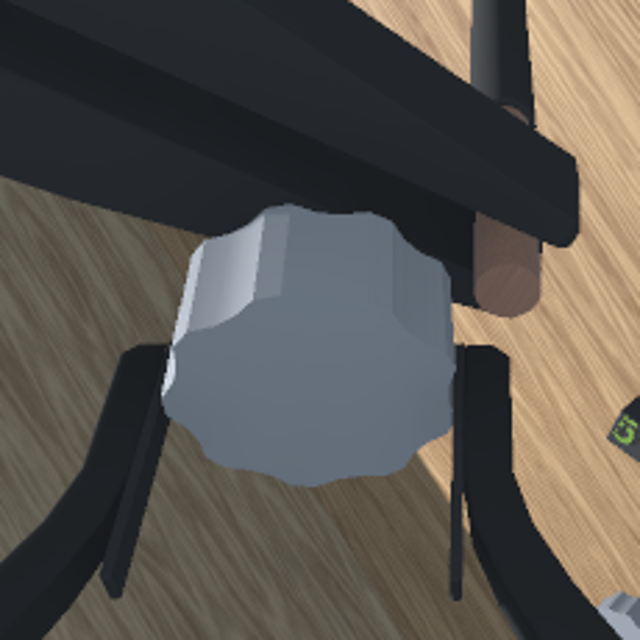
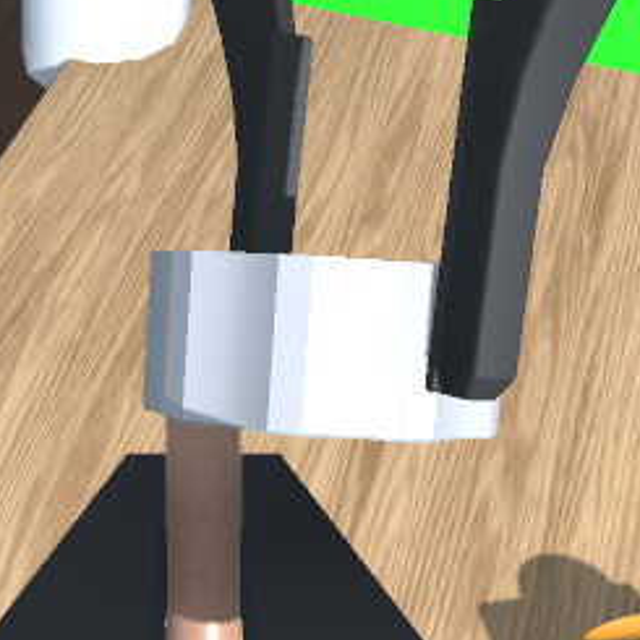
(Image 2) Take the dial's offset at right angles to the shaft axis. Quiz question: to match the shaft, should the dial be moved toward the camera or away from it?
Away from it
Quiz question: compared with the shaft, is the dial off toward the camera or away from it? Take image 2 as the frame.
Toward it
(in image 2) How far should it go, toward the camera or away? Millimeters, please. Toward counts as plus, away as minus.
-20 mm
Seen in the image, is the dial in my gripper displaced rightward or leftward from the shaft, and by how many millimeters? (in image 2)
Rightward, 11 mm
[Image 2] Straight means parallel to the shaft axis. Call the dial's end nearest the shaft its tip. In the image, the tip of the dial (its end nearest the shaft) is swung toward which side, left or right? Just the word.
left
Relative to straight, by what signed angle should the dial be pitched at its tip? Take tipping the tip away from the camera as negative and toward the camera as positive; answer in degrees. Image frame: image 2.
-6°
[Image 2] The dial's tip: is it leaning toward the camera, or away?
toward
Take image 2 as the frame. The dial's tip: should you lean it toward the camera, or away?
away
